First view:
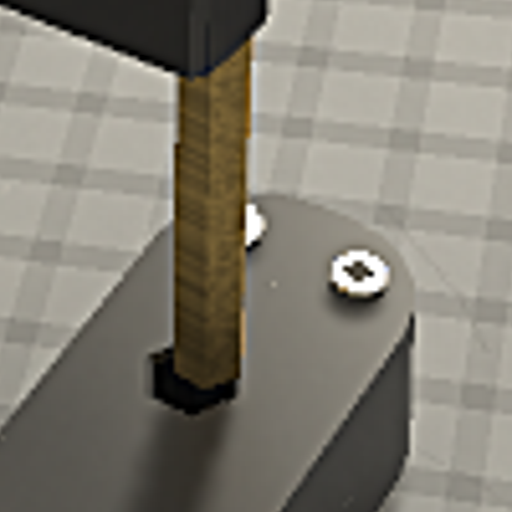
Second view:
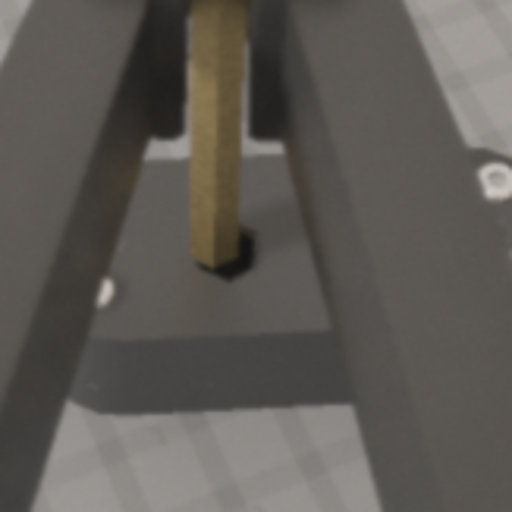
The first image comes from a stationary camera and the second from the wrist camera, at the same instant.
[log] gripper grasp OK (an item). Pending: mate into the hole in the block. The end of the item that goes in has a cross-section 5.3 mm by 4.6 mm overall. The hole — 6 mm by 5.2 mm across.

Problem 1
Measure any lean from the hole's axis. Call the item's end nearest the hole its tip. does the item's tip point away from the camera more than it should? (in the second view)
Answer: no
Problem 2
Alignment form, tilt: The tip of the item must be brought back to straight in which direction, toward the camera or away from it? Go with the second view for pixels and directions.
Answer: The tip must be brought back 1.6° away from the camera.
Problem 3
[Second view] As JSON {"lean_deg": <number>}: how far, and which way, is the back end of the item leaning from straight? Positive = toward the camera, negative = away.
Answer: {"lean_deg": -1.6}
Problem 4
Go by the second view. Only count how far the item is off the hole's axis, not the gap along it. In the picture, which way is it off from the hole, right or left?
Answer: left
